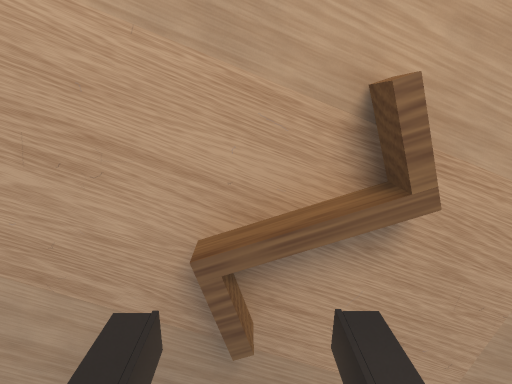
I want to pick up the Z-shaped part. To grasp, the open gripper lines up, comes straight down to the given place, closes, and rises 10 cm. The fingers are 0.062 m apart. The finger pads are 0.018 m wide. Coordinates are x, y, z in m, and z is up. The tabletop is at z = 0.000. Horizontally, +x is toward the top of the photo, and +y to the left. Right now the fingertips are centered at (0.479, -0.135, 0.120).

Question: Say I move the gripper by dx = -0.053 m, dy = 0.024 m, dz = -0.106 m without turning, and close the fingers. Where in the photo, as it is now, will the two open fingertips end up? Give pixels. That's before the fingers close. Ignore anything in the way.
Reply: (176, 284) and (258, 283)

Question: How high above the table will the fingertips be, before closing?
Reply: 0.014 m

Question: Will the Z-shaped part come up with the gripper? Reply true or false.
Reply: true

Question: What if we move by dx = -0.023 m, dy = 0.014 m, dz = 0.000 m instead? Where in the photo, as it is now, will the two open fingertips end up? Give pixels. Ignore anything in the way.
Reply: (128, 380) and (291, 377)
